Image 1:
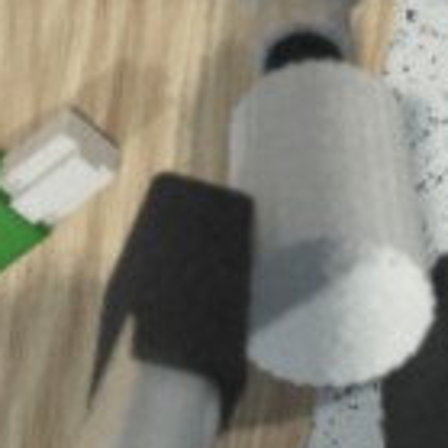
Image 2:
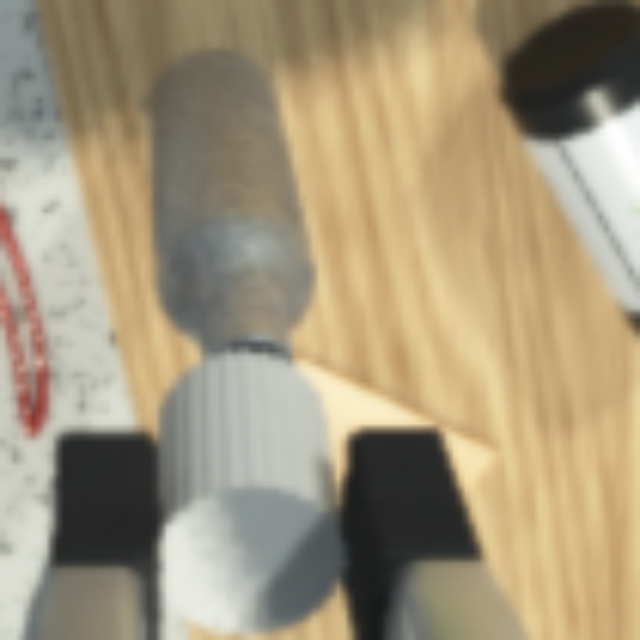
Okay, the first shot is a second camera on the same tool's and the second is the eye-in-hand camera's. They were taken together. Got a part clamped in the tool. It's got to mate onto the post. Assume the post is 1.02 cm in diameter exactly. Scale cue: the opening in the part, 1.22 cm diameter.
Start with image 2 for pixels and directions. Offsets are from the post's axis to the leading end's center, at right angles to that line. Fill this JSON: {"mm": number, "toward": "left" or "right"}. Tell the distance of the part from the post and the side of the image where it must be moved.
{"mm": 1, "toward": "right"}

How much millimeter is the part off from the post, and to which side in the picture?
1 mm to the left

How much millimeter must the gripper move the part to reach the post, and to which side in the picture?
1 mm to the right

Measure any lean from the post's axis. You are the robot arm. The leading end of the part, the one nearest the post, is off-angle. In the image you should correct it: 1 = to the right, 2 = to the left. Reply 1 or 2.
2

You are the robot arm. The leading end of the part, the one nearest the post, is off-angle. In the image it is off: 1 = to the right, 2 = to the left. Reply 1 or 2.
1

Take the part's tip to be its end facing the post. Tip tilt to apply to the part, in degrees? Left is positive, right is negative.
+2.0°
